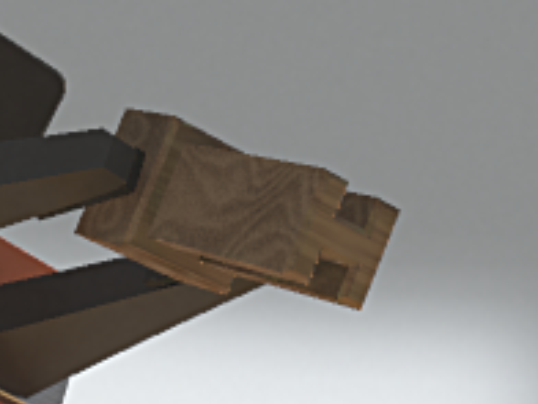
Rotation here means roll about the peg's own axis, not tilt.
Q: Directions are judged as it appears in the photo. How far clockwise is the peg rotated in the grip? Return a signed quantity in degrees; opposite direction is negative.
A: -6

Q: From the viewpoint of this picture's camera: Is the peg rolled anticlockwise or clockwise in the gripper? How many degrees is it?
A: Anticlockwise, 6°

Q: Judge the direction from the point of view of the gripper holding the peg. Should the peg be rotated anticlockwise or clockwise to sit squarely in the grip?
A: Anticlockwise
